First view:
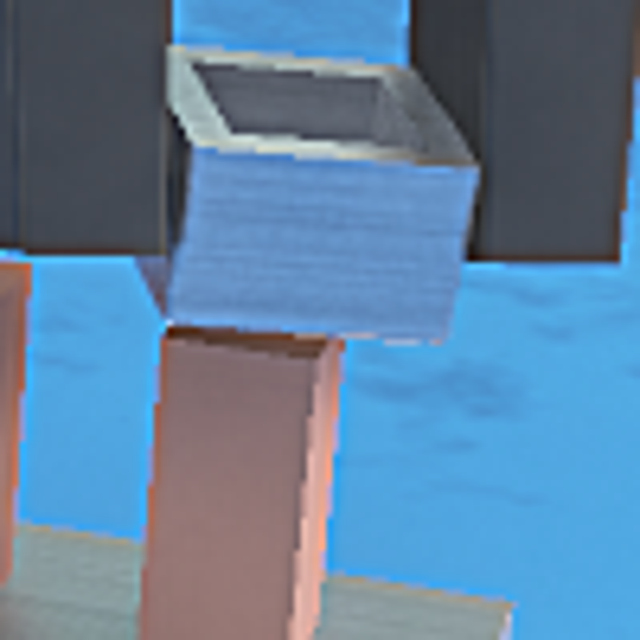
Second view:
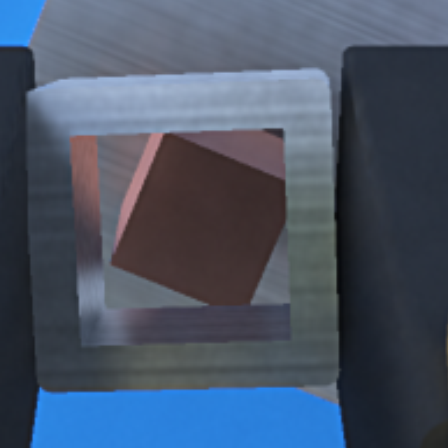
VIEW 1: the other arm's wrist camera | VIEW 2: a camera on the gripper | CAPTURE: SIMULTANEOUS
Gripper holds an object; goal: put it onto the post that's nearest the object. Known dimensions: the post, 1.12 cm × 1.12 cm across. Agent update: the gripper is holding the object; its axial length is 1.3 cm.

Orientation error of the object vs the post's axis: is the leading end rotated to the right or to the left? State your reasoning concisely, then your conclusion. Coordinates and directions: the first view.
Leading end at (275,278)
10 mm back along its center line: (300,145)
If it were straight, that would be at (288,141)
The difference has a component of 12.4 px to the right
At about 14.49 px/mm, that's 12.4 / 14.49 = 0.9 mm
Its rear end leans asin(0.9 / 10) = 5° that way, so its leading end points to the left
So: left
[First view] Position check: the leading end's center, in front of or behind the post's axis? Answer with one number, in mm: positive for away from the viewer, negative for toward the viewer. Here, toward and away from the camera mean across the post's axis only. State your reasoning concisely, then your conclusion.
Leading end at (275,278), post at (255,323)
Gap along the axis ≈ 4.1 mm
Pushed straight on, it lands at (271,333)
Its miss has a component of 7.9 px toward the viewer
Scale that way ≈ 4.8 px/mm
Offset = 7.9 / 4.8 = 1.6 mm
So: -1.6
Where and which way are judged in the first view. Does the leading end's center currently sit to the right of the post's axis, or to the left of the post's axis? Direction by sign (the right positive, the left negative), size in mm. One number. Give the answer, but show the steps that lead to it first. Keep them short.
Leading end at (275,278), post at (255,323)
Gap along the axis ≈ 4.1 mm
Pushed straight on, it lands at (271,333)
Its miss has a component of 16.1 px to the right
Scale that way ≈ 14.17 px/mm
Offset = 16.1 / 14.17 = 1.1 mm
So: 1.1
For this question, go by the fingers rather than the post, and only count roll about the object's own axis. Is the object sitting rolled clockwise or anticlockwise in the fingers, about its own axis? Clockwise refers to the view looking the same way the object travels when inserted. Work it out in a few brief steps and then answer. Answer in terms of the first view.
Across its leading end, its midline runs from (135,267) to (414,288)
Square in the fingers, that would run from (133,265) to (415,290)
So it's rolled about 2° anticlockwise
So: anticlockwise
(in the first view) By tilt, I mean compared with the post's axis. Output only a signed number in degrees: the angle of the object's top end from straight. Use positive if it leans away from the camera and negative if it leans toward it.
-2
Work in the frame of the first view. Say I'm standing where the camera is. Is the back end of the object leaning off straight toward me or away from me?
Toward
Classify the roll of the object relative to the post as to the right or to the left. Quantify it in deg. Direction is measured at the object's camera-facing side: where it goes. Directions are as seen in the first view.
25° right
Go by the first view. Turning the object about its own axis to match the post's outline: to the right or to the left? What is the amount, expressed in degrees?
25° left
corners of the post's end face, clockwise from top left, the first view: (196,288), (348,310), (317,361), (160,337)
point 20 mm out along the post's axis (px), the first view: (279,51)
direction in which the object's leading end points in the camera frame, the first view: [-0.16, 0.90, 0.40]
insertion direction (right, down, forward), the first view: [-0.08, 0.93, 0.36]
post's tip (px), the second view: (204,225)
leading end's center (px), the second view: (194,212)
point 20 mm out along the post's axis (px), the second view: (207,287)
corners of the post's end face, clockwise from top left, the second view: (164,130), (300,186), (243,319), (109,264)
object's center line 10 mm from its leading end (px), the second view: (184,232)
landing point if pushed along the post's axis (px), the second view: (194,202)
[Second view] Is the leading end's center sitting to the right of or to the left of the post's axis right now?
left
